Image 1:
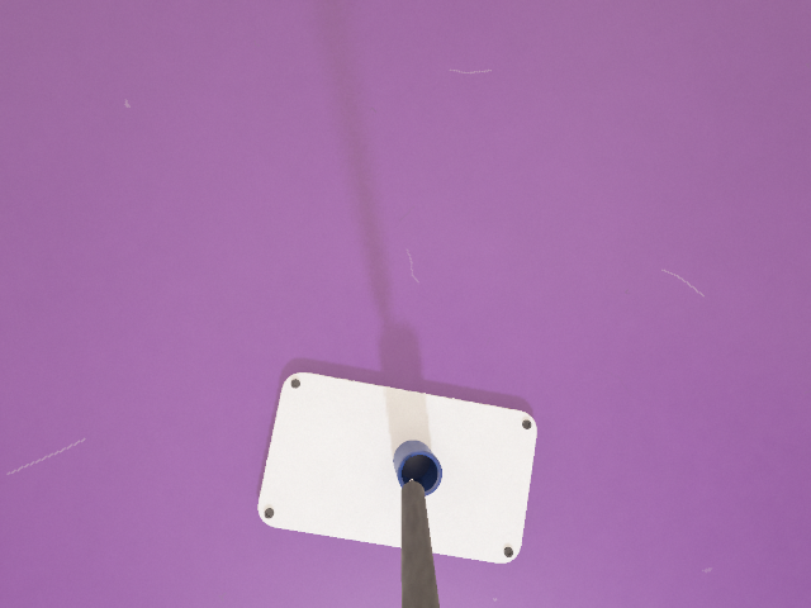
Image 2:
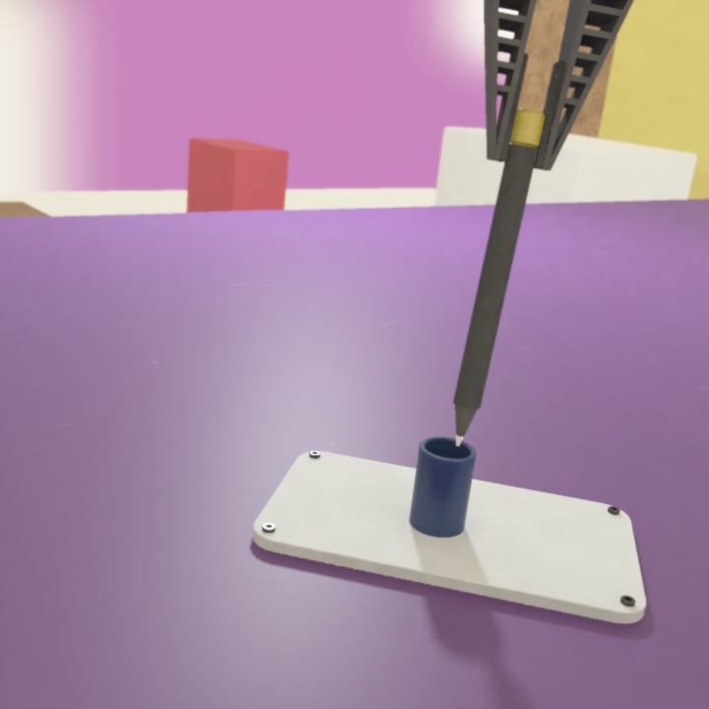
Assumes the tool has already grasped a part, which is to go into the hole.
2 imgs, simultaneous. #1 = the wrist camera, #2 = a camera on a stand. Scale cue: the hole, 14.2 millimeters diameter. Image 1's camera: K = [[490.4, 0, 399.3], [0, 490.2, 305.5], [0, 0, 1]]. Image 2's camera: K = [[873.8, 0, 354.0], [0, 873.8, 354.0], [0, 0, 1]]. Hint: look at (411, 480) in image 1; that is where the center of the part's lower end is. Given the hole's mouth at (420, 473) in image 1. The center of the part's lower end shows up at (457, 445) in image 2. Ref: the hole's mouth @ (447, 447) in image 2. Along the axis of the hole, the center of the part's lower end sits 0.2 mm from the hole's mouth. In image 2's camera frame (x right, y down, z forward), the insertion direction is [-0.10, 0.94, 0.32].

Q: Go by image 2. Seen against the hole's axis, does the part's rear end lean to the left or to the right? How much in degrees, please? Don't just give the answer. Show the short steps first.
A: Leading end at (457, 445)
50 mm back along its center line: (492, 287)
If it were straight, that would be at (482, 288)
The difference has a component of 10.2 px to the right
At about 3.43 px/mm, that's 10.2 / 3.43 = 3.0 mm
Its rear end leans asin(3.0 / 50) = 3° that way, so its leading end points to the left
So: 3° right
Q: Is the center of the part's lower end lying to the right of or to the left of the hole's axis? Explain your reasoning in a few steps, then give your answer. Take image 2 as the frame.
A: Leading end at (457, 445), hole at (447, 447)
Gap along the axis ≈ 0.2 mm
Pushed straight in, it lands at (457, 446)
Its miss has a component of 9.4 px to the right
Scale that way ≈ 3.28 px/mm
Offset = 9.4 / 3.28 = 2.9 mm
So: right
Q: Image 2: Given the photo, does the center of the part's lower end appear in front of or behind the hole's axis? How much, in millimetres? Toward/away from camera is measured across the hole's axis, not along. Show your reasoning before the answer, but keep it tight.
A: Image 2: leading end at (457, 445), hole at (447, 447)
Image 1: leading end at (411, 480), hole at (420, 473)
Let g be the gap along the axis, d the offset away from image 2's camera, and s the offset to the right in image 2
s ≈ 2.9 mm
In image 2 it looks 1.3 mm out along the axis: 0.92 g + 0.4 d = 1.3
In image 1 it looks 0.5 mm out along the axis: 0.24 g + 0.79 d - 0.57 s = 0.5
Solving: g = 0.3 mm, d = 2.6 mm
So: 2.6 mm behind
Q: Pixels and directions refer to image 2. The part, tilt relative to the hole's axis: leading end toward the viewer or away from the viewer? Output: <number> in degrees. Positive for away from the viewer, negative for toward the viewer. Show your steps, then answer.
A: Leading end at (457, 445)
50 mm back along its center line: (492, 287)
If it were straight, that would be at (482, 288)
The difference has a component of 4.7 px away from the viewer
At about 0.77 px/mm, that's 4.7 / 0.77 = 6.1 mm
Its rear end leans asin(6.1 / 50) = 7° that way, so its leading end points toward the viewer
So: -7
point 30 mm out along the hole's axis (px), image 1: (430, 494)
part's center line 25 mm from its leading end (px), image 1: (413, 506)
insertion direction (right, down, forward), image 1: [-0.08, 0.11, 0.99]
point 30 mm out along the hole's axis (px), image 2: (461, 355)
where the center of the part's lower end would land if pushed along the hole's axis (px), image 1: (411, 480)
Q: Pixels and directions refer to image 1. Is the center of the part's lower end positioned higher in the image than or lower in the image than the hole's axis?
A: lower
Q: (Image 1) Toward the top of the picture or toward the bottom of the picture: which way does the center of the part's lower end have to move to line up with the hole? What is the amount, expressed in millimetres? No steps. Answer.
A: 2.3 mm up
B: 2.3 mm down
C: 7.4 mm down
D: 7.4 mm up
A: A
